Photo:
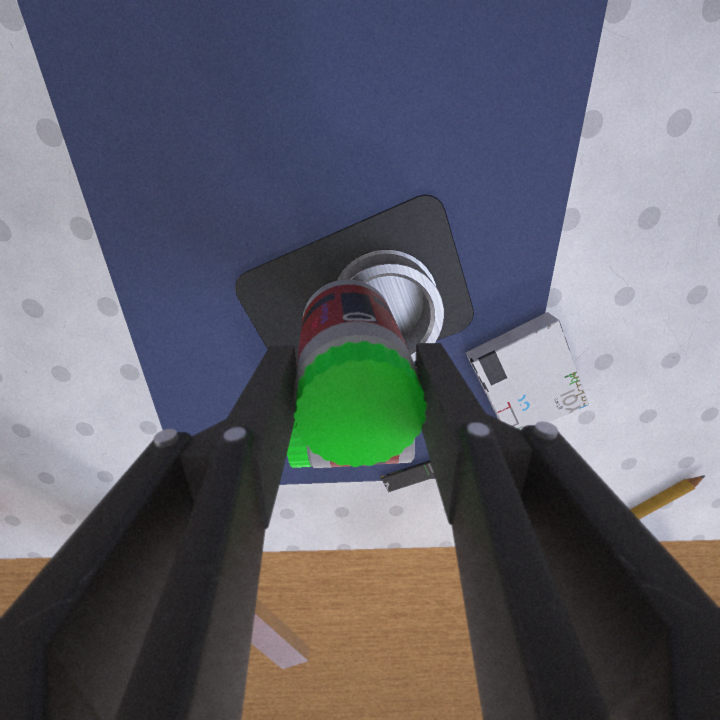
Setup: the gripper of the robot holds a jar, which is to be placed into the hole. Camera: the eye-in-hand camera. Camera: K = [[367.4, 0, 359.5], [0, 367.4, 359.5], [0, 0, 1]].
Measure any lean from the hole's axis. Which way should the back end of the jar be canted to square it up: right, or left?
It should be canted left.
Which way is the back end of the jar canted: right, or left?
It's canted right.
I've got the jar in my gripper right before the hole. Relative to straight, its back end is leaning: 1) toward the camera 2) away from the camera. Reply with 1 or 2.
2
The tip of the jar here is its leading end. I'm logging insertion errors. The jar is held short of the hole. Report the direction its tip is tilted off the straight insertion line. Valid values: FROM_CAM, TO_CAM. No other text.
TO_CAM
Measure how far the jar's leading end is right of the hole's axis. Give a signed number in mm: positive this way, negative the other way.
-21.1
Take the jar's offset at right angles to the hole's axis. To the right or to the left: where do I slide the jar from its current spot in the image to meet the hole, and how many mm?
To the right, 21.1 mm
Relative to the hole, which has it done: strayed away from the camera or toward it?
toward
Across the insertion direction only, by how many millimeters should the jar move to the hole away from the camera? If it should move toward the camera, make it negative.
+6.4 mm
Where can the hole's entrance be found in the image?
(388, 319)
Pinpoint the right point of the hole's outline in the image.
(431, 314)
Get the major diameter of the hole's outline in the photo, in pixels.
86 px
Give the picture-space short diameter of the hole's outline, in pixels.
80 px
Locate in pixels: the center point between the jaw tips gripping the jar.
(356, 373)
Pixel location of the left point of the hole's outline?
(346, 324)
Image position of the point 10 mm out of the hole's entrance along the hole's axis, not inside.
(390, 326)
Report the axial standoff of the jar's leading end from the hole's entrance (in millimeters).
13.0 mm
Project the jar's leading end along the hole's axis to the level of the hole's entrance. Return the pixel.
(347, 312)
